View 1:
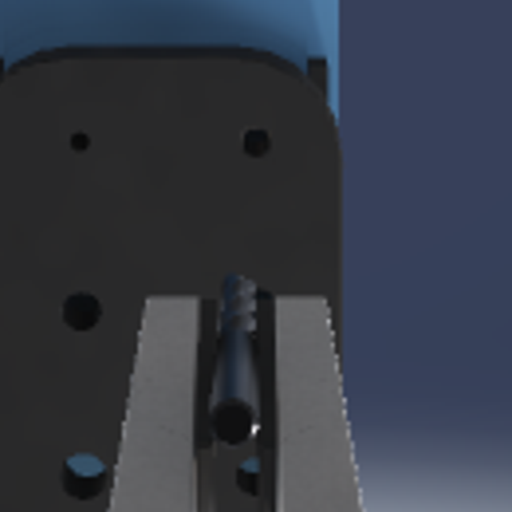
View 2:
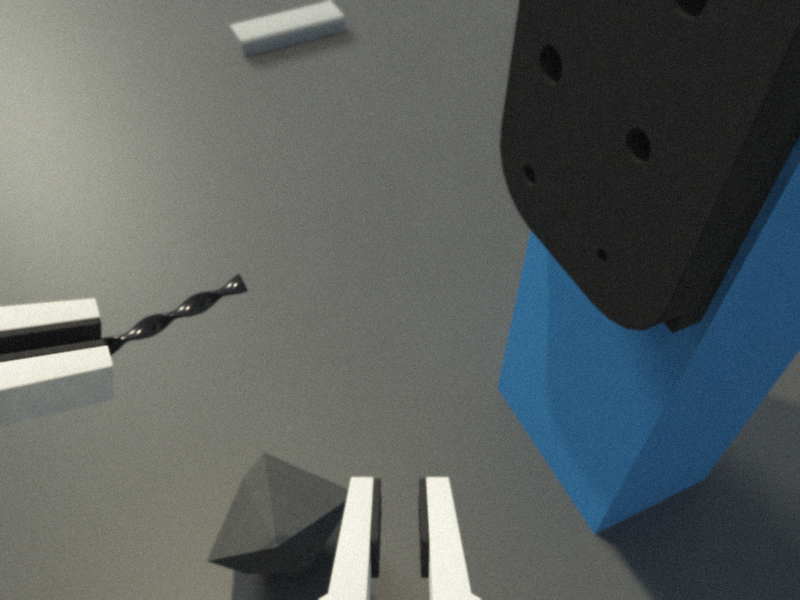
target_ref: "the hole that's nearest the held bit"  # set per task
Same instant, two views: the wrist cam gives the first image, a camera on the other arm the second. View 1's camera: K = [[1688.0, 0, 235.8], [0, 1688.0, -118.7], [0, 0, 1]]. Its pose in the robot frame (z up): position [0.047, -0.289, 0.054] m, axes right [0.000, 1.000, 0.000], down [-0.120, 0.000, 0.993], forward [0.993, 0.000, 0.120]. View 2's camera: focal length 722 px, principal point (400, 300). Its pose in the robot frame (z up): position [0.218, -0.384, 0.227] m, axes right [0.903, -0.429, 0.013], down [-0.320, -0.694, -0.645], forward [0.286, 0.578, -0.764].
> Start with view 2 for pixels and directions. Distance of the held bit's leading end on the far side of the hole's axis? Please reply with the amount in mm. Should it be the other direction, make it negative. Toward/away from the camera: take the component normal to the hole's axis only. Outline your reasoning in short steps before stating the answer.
View 2: leading end at (243, 282), hole at (529, 174)
View 1: leading end at (239, 285), hole at (255, 142)
Let g be the gap along the axis, d the offset away from view 2's camera, and s the offset downward in view 2
s ≈ 3.0 mm
In view 2 it looks 57.1 mm out along the axis: 0.87 g + 0.49 d - 0.01 s = 57.1
In view 1 it looks 16.0 mm out along the axis: 0.27 g - 0.67 d - 0.69 s = 16.0
Solving: g = 65.9 mm, d = -0.4 mm
Answer: -0.4

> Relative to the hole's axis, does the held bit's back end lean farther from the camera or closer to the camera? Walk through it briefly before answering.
If it were straight, the held bit would be seen about 85° from end-on
It's seen about 92° from end-on
Its back end leans 92 - 85 = 7° farther from the camera, so its leading end points closer to the camera
Answer: Farther

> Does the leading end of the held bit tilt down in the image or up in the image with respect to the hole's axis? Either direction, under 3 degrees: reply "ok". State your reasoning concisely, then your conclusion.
Leading end at (243, 282)
20 mm back along its center line: (145, 328)
If it were straight, that would be at (139, 316)
The difference has a component of 13.9 px down in the image
At about 5.39 px/mm, that's 13.9 / 5.39 = 2.6 mm
Its back end leans asin(2.6 / 20) = 7° that way, so its leading end points up in the image
Answer: Up

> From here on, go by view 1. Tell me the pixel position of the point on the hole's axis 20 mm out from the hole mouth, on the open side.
(257, 180)

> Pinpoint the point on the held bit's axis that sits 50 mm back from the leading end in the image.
(234, 393)

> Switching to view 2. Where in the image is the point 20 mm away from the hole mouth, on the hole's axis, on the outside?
(448, 200)

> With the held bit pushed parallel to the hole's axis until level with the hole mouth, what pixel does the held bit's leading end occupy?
(534, 188)

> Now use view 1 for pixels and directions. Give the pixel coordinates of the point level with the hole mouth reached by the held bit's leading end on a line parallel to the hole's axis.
(238, 131)
